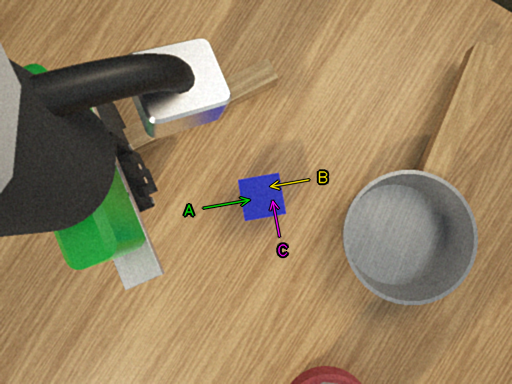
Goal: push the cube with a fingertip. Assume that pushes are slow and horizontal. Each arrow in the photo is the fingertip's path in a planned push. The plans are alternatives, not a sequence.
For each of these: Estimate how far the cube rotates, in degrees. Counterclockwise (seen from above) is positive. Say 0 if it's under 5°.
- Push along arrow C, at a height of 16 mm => 21
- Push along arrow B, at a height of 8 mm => 14
